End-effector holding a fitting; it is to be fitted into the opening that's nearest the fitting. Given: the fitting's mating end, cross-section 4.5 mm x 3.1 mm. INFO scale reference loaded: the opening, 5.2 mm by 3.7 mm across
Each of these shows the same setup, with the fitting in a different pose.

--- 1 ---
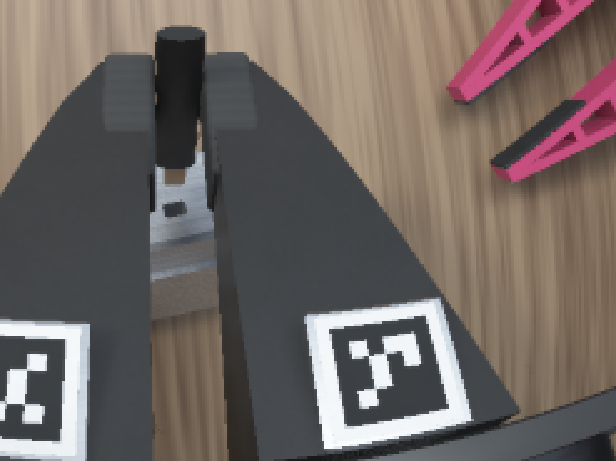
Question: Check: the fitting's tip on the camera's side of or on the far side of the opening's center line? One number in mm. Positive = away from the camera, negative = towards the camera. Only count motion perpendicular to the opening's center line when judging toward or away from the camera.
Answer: 2.6
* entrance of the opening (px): (174, 209)
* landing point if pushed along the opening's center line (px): (173, 199)

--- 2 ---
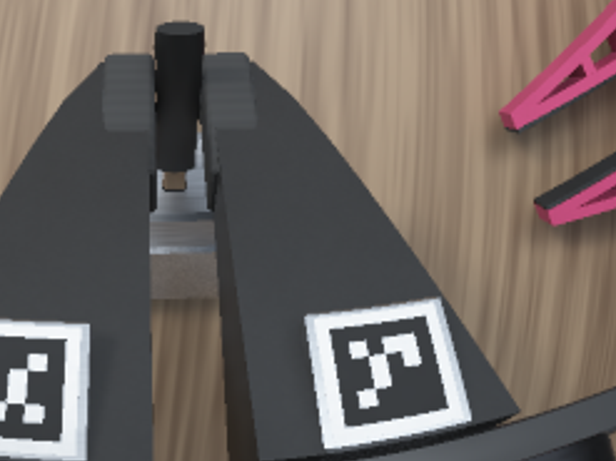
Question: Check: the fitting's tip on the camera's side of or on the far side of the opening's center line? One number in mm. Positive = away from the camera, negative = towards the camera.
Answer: 0.0
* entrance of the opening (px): (174, 184)
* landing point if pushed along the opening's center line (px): (174, 184)

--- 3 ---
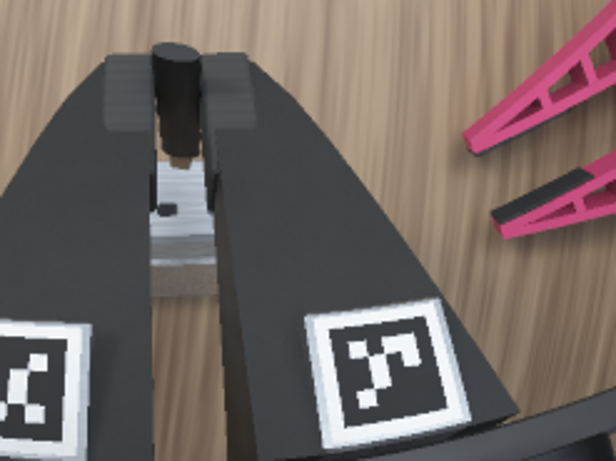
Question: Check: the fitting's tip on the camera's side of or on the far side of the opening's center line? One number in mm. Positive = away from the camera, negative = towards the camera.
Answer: -0.5
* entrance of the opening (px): (167, 209)
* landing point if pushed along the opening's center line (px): (177, 211)

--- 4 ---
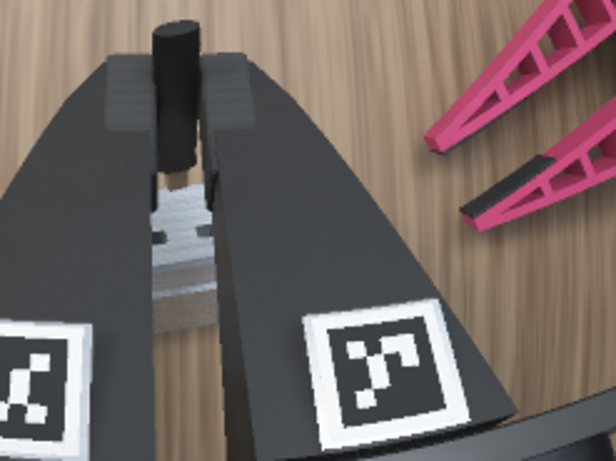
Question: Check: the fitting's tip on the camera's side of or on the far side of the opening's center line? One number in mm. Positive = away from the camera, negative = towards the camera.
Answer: 1.1
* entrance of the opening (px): (156, 238)
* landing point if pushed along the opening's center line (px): (168, 235)

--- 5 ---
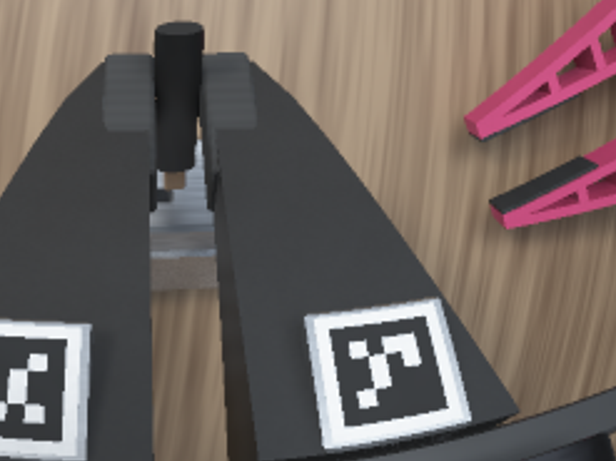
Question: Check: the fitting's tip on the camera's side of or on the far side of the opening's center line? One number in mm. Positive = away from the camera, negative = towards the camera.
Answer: 0.0
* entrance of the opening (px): (162, 195)
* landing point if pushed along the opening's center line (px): (170, 197)
